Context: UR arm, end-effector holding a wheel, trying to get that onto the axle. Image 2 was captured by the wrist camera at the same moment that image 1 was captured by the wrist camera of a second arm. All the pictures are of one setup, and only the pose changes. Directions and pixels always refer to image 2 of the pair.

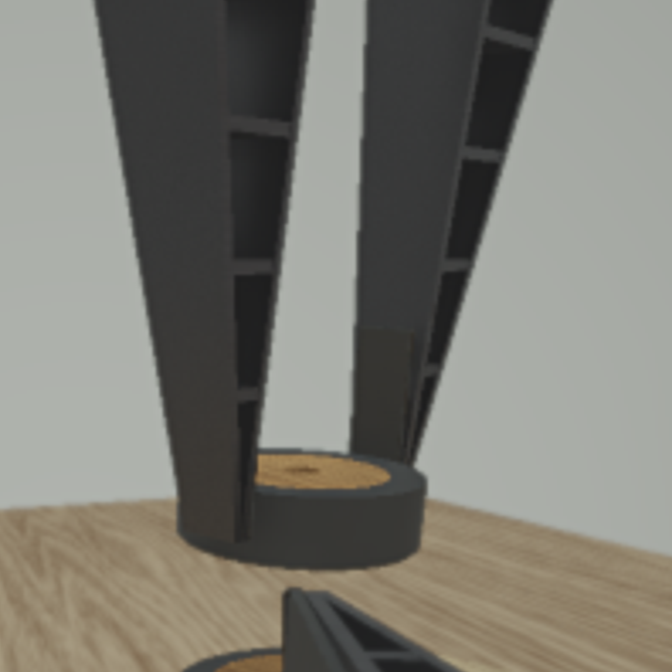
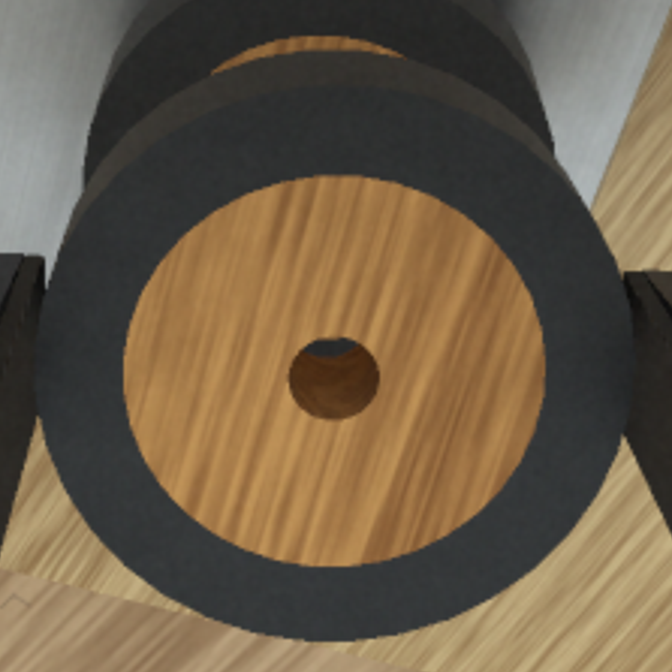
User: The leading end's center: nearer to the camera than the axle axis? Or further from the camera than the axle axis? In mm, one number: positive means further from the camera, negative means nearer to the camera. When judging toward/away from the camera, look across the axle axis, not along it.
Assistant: -1
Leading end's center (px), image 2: [327, 318]
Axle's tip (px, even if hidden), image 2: [318, 274]
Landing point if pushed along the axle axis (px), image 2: [326, 265]

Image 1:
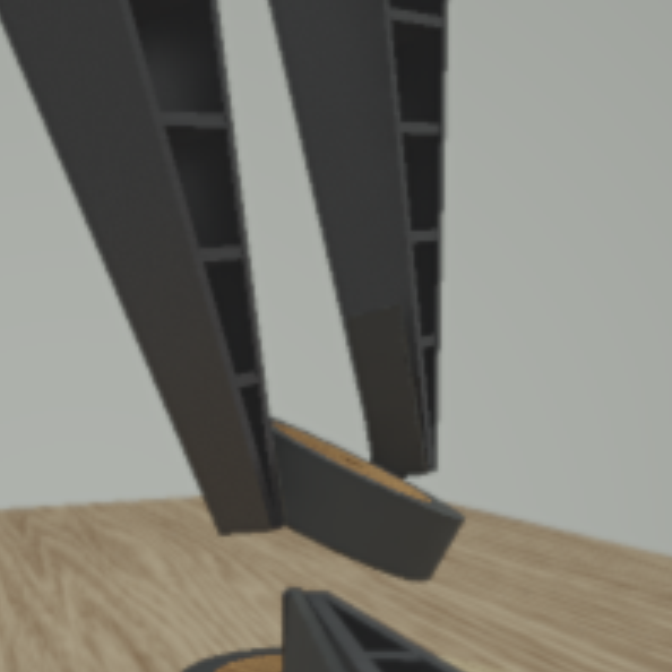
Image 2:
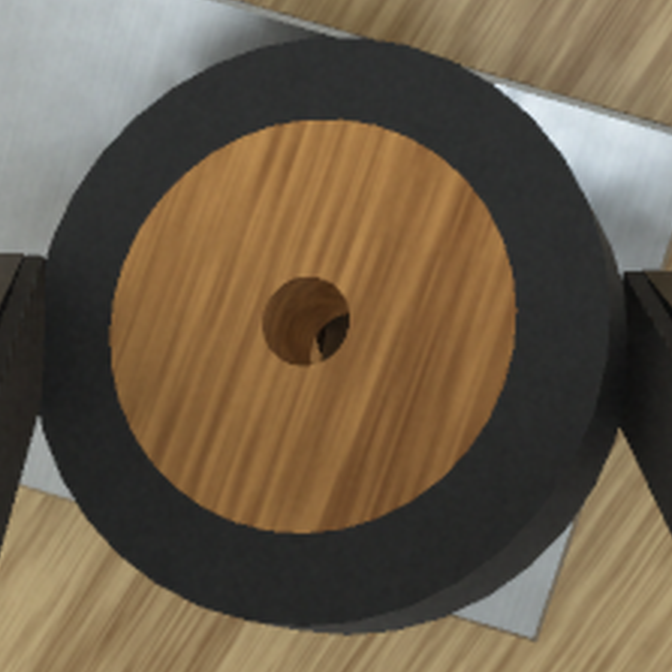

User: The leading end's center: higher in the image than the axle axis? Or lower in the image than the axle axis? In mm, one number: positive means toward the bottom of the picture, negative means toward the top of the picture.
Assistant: -6
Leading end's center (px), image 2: [351, 354]
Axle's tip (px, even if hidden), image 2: [346, 381]
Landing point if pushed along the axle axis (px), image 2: [355, 320]

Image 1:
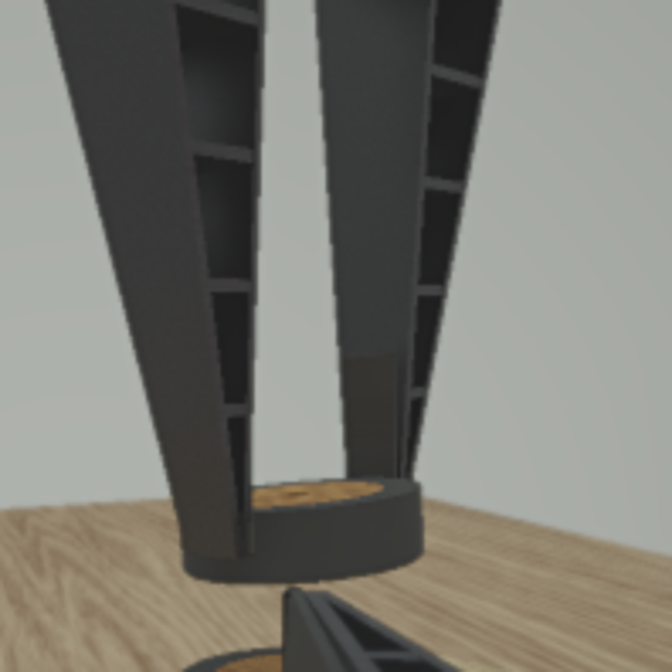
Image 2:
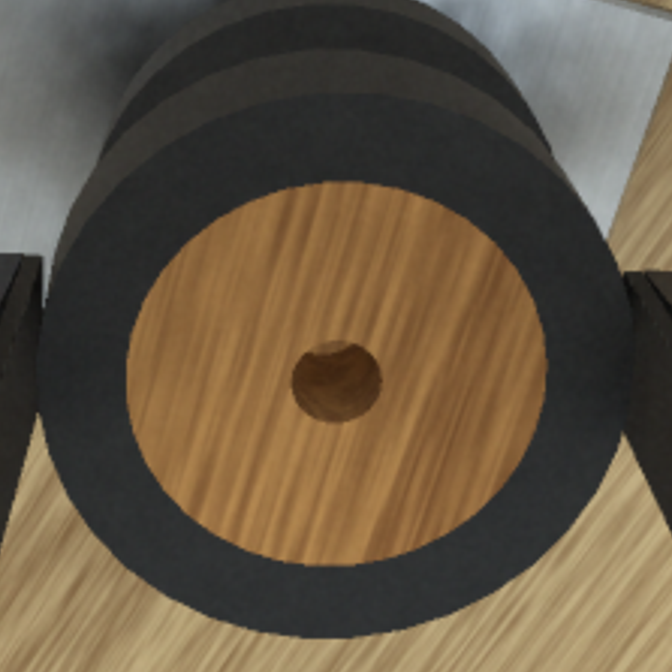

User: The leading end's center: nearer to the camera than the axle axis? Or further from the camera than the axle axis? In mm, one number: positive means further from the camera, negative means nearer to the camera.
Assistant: -1
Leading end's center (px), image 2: [323, 316]
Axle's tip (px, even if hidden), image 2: [332, 306]
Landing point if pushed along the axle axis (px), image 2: [321, 295]

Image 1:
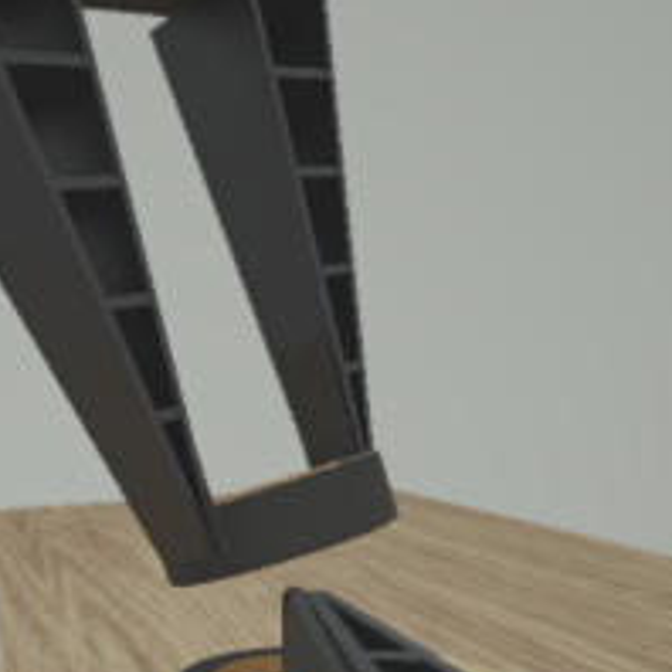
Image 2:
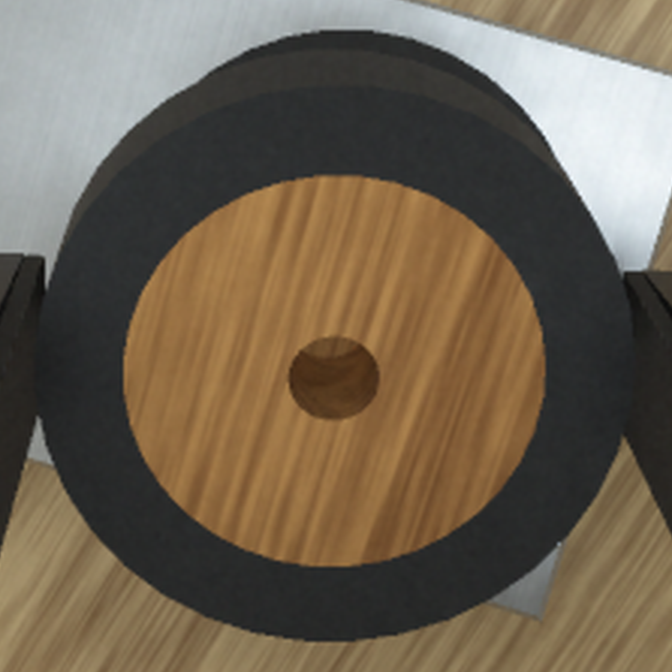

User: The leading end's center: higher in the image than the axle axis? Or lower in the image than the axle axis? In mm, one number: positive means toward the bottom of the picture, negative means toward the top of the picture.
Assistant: 3
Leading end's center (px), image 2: [327, 318]
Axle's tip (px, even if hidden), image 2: [333, 280]
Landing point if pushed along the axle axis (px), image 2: [331, 311]

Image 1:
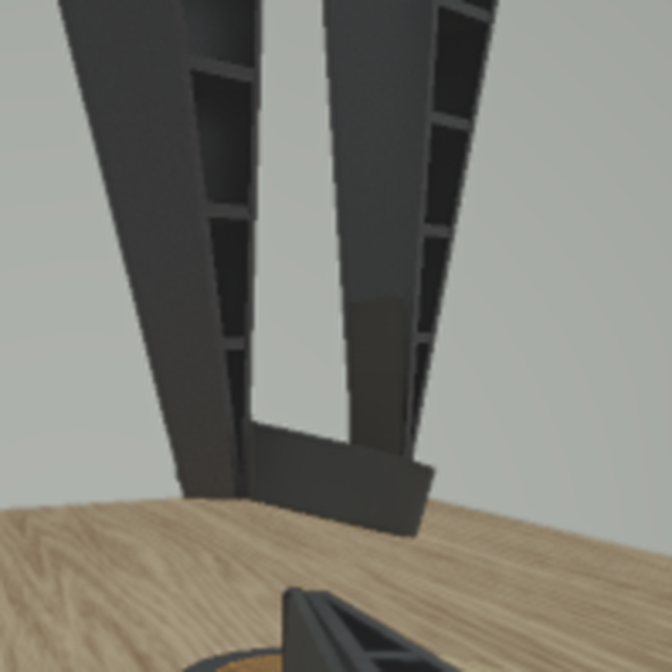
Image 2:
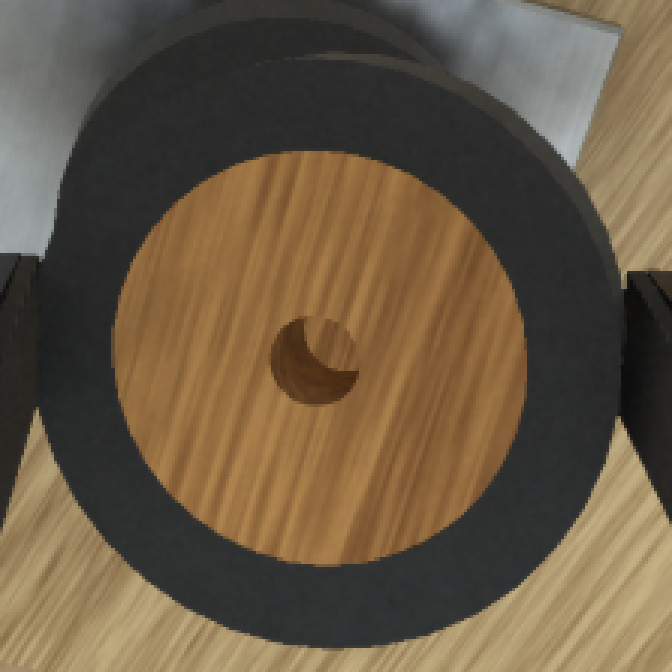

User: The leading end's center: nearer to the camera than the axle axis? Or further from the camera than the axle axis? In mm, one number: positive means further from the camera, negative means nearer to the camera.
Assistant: -3
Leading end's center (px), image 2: [345, 330]
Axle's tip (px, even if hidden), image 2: [283, 299]
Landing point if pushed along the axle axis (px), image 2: [337, 267]
